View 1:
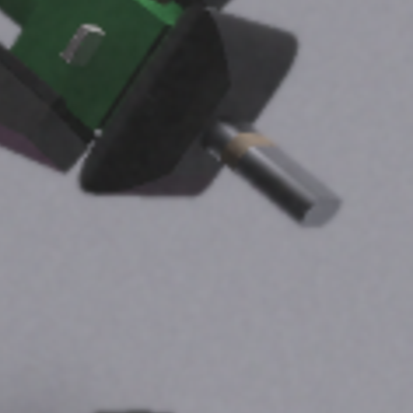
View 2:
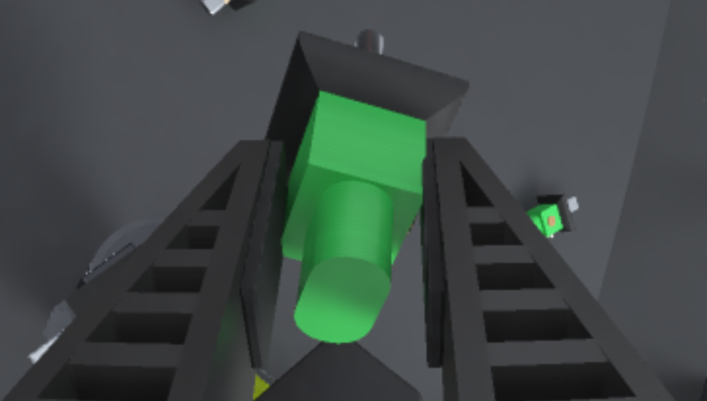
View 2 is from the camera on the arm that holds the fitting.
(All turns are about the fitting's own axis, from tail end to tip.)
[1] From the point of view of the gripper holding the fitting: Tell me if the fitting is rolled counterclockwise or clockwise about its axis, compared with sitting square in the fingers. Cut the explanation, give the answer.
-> clockwise
